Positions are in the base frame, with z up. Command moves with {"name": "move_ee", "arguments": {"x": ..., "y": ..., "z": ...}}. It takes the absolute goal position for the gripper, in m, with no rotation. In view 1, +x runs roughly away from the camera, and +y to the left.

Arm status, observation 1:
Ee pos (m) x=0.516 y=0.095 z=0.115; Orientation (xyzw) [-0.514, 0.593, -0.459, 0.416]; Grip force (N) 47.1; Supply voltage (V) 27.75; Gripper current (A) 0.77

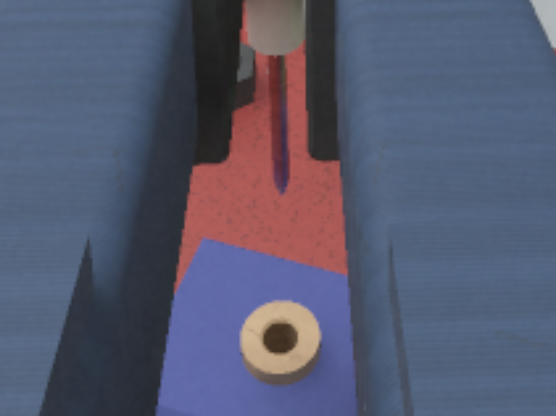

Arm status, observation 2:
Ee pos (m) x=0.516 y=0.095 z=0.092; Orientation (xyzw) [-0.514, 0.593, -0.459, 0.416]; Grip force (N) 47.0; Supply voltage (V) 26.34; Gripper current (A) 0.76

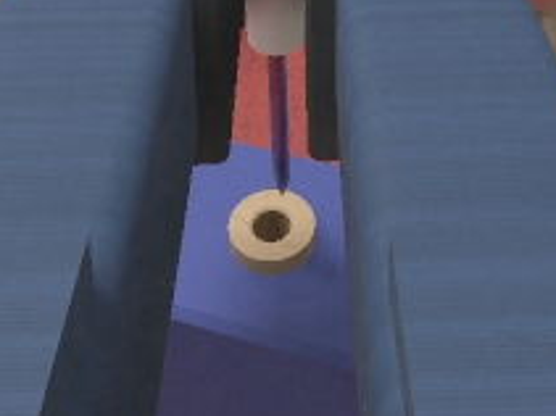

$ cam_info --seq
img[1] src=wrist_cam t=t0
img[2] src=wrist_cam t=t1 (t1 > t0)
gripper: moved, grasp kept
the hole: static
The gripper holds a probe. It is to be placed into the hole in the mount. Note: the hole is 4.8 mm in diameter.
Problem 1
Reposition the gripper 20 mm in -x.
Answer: {"name": "move_ee", "arguments": {"x": 0.496, "y": 0.095, "z": 0.092}}

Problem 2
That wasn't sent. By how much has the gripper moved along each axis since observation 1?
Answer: x=0.000 y=0.000 z=-0.023

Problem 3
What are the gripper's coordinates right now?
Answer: x=0.516 y=0.095 z=0.092
